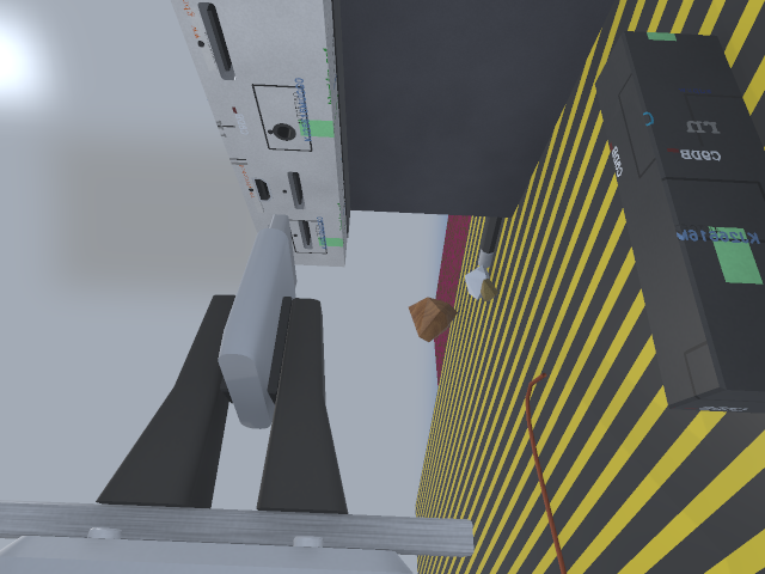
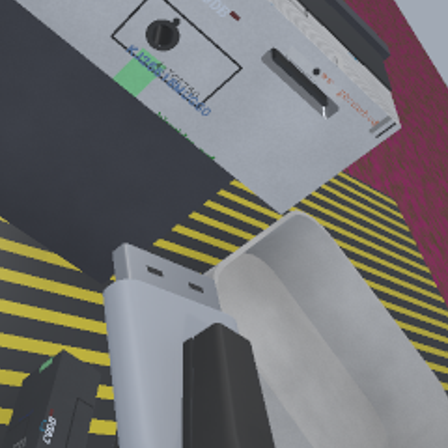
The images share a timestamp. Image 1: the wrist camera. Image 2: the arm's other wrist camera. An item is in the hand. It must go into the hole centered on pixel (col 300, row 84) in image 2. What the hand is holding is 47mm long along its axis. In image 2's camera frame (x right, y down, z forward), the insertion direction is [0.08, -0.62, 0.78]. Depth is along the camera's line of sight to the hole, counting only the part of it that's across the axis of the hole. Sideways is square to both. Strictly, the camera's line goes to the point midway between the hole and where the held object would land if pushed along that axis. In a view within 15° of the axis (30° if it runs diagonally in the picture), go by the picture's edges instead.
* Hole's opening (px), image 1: (218, 44)
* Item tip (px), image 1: (285, 250)
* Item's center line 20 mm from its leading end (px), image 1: (271, 302)
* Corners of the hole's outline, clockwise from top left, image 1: (196, 2), (214, 2), (236, 80), (221, 79)
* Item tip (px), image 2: (165, 266)
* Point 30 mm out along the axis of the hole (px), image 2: (308, 148)
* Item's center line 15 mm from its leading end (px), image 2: (176, 329)
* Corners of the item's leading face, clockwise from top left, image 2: (110, 252), (124, 241), (216, 279), (201, 289)
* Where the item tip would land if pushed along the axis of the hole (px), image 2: (185, 106)
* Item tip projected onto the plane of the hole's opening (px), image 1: (309, 93)

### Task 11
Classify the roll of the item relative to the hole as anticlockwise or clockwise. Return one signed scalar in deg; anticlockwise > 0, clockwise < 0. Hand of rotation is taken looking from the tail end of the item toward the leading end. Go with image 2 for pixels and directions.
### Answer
0

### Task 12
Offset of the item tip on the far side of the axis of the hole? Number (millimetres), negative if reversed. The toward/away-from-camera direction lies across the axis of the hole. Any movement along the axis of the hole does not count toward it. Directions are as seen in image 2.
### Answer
+7

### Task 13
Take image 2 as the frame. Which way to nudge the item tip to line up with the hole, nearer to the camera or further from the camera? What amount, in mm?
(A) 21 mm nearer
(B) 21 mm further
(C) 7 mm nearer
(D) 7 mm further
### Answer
C

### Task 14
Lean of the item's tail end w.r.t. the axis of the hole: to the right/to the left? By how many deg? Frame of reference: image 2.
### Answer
12° right

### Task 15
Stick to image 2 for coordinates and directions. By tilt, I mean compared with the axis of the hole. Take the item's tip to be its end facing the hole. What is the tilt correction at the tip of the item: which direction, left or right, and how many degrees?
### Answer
Right, 12°

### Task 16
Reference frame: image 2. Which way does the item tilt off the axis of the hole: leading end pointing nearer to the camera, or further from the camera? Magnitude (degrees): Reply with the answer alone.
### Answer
12° nearer
